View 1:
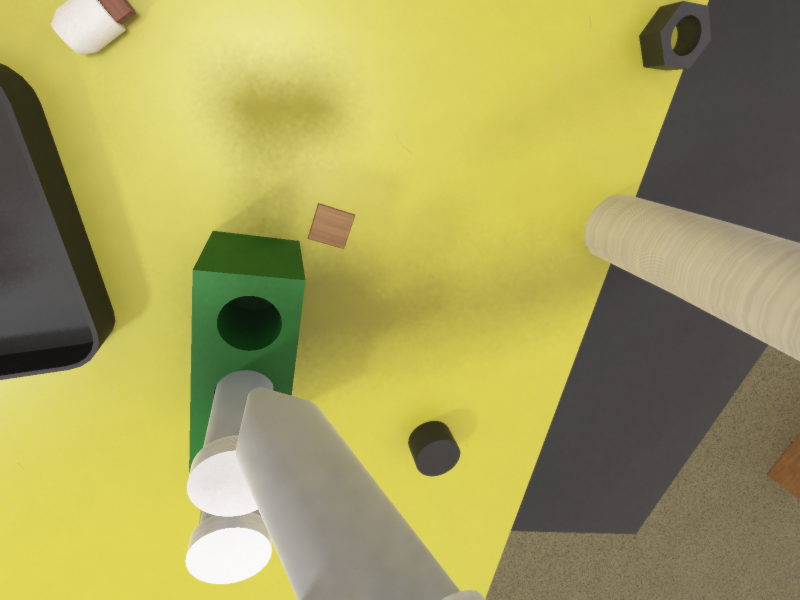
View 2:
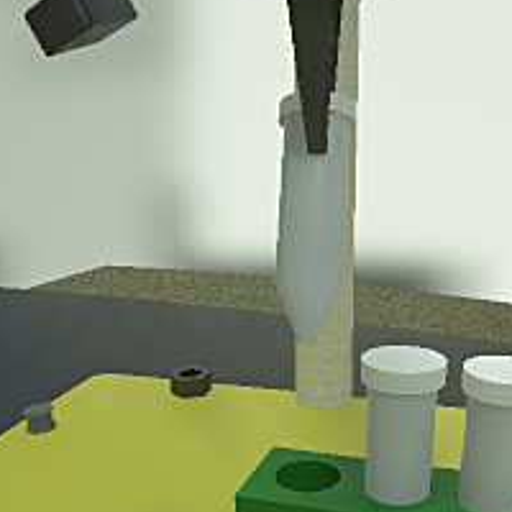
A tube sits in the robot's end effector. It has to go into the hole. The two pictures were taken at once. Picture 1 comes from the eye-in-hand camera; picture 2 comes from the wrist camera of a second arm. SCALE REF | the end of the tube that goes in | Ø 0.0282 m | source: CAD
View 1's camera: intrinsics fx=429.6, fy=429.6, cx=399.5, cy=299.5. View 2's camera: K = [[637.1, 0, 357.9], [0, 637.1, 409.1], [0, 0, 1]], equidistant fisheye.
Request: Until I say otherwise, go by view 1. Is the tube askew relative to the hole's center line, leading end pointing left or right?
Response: left
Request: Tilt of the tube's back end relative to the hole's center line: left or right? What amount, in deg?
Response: right, 19.1 degrees
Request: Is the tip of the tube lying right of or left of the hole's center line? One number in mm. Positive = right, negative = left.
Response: 5.5
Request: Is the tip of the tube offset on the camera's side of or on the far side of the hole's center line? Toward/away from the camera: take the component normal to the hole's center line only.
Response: camera's side
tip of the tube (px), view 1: (257, 395)
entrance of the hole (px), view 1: (250, 324)
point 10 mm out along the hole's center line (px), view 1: (248, 334)
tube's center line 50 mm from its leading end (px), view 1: (315, 493)
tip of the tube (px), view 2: (306, 343)
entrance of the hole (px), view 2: (307, 475)
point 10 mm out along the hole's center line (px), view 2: (307, 455)
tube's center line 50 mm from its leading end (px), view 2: (311, 225)
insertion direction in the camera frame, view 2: [-0.02, 0.92, 0.39]
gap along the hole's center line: 59.1 mm
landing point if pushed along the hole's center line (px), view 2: (307, 469)
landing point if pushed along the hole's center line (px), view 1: (262, 321)
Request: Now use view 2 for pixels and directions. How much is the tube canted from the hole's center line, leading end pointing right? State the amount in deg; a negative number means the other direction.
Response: -2.5
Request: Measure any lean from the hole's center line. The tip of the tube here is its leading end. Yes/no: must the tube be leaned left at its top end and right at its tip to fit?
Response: yes
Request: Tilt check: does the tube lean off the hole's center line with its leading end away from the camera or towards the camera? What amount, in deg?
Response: towards, 19.4 degrees
